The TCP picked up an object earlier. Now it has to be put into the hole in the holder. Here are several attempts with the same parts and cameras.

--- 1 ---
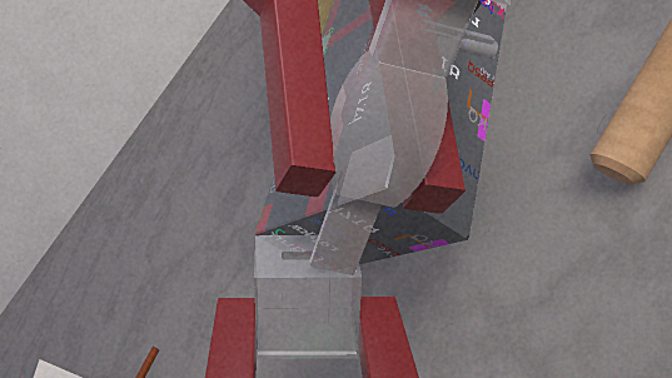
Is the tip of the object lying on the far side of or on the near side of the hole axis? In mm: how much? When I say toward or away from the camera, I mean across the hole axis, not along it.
near side, 5.7 mm

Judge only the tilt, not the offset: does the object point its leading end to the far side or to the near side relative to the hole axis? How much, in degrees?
near side, 3 degrees

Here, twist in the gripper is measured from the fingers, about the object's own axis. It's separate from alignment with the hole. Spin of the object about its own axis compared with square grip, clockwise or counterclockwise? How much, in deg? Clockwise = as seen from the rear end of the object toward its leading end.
clockwise, 9 degrees

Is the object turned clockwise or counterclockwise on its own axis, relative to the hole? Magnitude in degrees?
counterclockwise, 1 degree

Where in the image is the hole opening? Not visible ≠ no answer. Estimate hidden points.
(306, 255)

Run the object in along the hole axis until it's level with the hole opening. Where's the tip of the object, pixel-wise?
(331, 273)

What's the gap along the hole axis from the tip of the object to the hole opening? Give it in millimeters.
1.4 mm

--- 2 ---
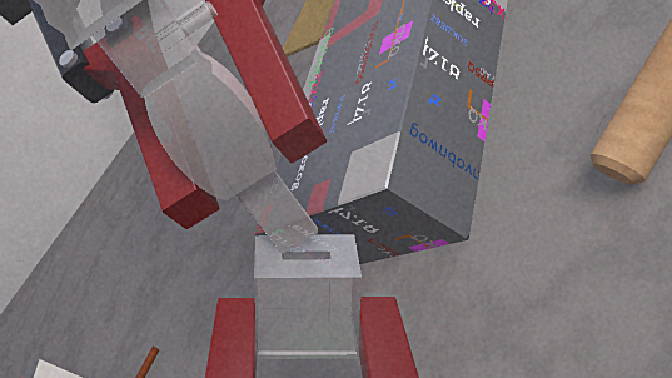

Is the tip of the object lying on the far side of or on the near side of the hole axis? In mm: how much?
far side, 1.7 mm

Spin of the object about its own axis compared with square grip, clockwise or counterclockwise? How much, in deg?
0 degrees

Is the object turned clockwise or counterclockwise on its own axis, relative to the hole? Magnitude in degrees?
counterclockwise, 7 degrees

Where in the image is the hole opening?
(306, 255)

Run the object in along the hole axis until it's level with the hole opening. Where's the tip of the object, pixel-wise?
(300, 250)

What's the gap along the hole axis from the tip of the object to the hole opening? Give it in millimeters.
2.5 mm

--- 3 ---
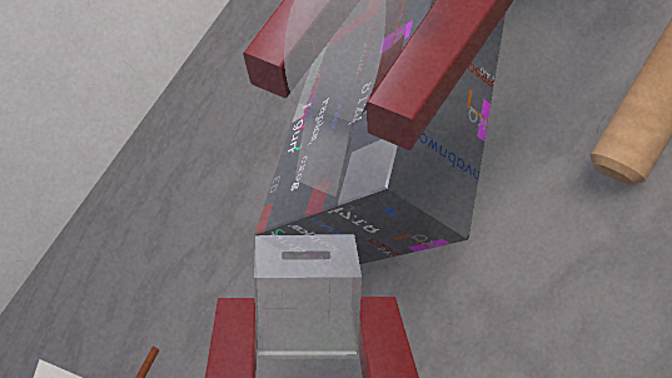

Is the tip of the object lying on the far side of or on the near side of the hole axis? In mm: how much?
near side, 0.1 mm

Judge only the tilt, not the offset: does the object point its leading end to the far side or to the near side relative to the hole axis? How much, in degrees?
far side, 4 degrees

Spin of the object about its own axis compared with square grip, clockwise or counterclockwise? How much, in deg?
counterclockwise, 4 degrees

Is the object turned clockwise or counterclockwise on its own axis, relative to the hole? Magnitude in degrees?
clockwise, 29 degrees

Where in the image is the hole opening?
(306, 255)

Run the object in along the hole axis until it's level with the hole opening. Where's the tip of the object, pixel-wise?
(316, 255)

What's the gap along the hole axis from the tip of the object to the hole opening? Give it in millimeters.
17.6 mm

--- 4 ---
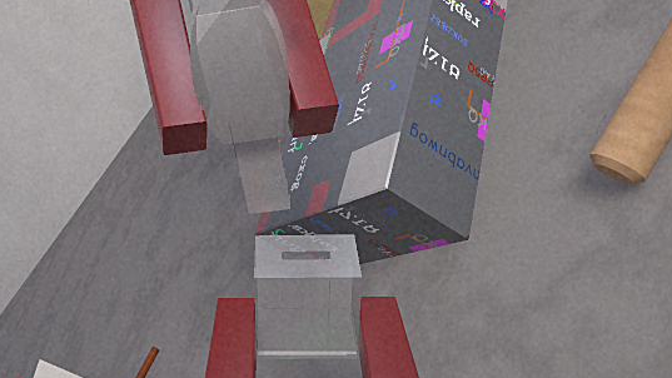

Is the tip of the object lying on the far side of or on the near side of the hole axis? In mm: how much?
far side, 5.5 mm

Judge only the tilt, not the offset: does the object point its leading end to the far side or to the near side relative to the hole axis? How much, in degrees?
0 degrees

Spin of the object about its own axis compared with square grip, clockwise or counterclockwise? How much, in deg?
clockwise, 15 degrees

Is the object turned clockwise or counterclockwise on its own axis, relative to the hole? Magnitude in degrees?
0 degrees

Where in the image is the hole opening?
(306, 255)

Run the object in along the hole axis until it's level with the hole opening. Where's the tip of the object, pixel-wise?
(270, 239)

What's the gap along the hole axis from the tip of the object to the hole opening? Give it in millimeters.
8.2 mm

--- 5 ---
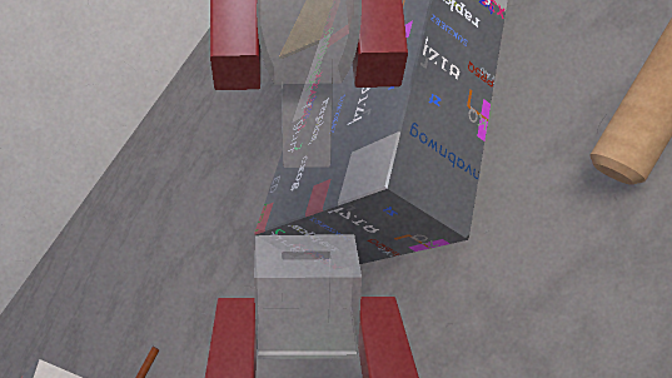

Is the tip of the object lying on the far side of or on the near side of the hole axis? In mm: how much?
0.0 mm

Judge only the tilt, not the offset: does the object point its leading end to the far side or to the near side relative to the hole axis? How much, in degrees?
0 degrees

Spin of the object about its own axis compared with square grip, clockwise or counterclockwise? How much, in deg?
0 degrees

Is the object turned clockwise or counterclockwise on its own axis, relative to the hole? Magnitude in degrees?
0 degrees

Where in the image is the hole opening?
(306, 255)

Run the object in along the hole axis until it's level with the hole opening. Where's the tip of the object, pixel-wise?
(306, 255)

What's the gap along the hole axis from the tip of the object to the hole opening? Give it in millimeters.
22.6 mm

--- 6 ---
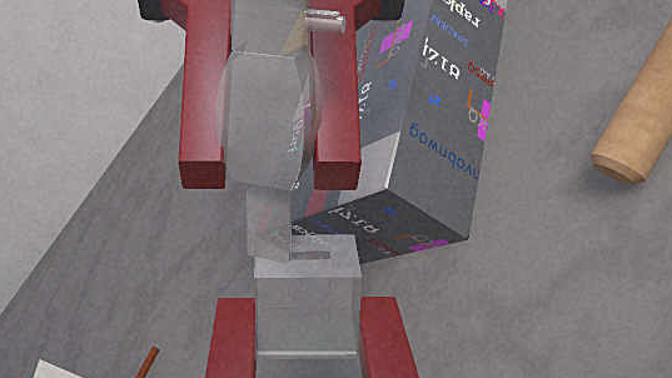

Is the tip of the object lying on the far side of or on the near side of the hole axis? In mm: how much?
near side, 0.9 mm

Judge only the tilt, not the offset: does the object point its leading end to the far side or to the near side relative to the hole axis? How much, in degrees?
near side, 4 degrees

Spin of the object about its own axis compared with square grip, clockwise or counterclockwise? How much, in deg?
clockwise, 20 degrees

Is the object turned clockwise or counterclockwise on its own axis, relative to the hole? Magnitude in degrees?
clockwise, 20 degrees

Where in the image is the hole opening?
(306, 255)

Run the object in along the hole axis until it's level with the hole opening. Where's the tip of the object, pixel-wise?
(269, 258)

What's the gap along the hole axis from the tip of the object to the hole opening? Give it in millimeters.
0.2 mm

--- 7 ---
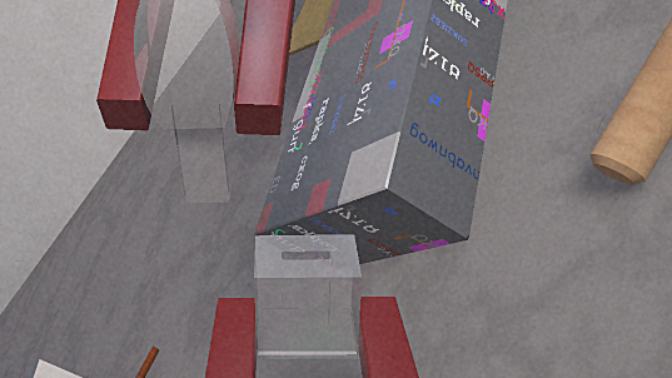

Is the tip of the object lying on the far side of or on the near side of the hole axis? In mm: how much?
far side, 3.6 mm

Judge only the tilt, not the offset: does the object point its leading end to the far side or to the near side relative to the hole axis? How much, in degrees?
far side, 1 degree

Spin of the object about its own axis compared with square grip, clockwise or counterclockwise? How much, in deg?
0 degrees

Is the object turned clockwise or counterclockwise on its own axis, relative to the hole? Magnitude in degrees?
clockwise, 3 degrees

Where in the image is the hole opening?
(306, 255)

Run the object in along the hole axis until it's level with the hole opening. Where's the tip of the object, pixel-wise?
(211, 248)

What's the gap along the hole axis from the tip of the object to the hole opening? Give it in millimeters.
12.6 mm

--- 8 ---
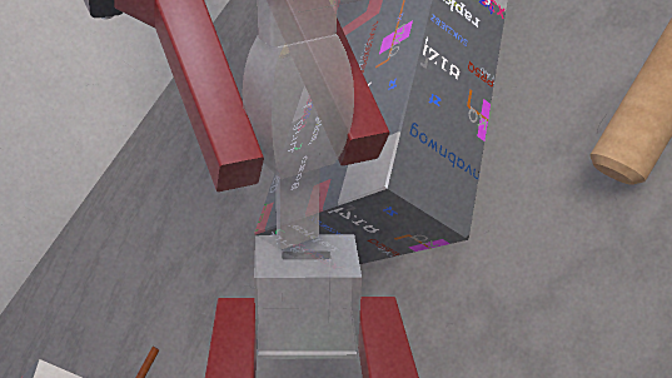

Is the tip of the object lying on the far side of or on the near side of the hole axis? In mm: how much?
far side, 0.7 mm

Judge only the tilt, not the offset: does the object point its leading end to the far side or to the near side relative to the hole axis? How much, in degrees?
0 degrees

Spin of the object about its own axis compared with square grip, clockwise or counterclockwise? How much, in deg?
counterclockwise, 8 degrees

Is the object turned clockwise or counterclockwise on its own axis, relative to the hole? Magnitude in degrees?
counterclockwise, 28 degrees

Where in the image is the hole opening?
(306, 255)

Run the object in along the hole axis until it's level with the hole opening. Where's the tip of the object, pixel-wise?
(298, 253)

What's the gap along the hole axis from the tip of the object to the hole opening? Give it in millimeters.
3.2 mm
